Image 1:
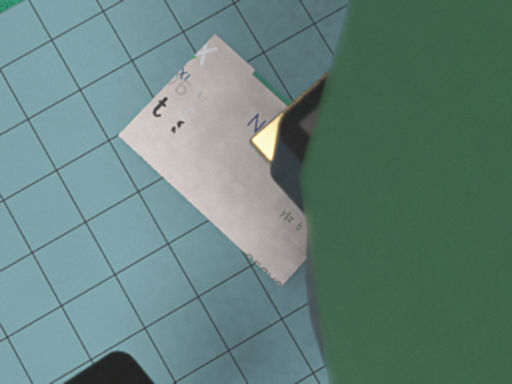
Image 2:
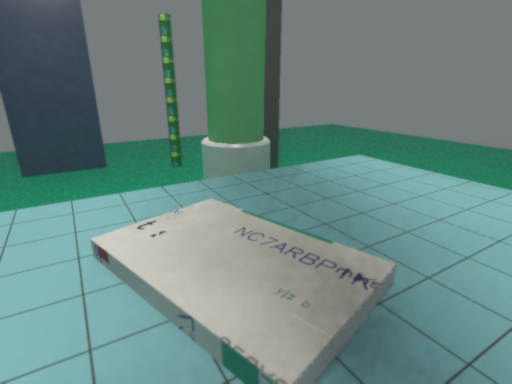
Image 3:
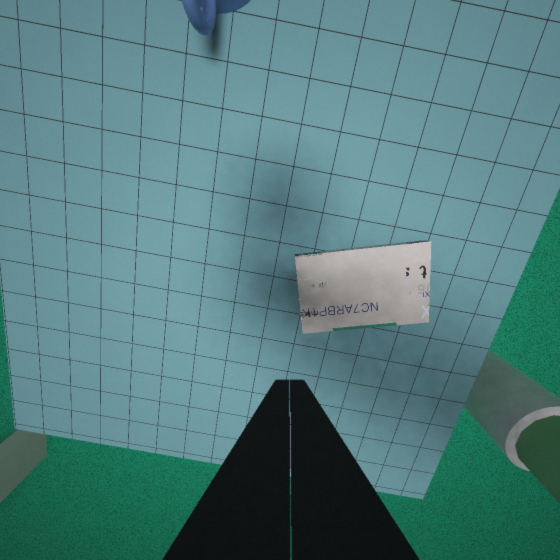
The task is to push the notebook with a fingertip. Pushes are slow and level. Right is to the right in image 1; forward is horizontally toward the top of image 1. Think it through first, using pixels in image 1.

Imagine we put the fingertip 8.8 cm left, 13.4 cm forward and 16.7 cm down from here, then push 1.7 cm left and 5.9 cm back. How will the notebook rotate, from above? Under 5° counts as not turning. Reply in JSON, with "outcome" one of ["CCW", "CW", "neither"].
Center of mass: [247, 159]
Path: [171, 39] to [141, 136]
Looking along the push, its line passes 6.4 cm right of the center of mass.
Pushing on the right turns it counterclockwise.
Answer: {"outcome": "CCW"}
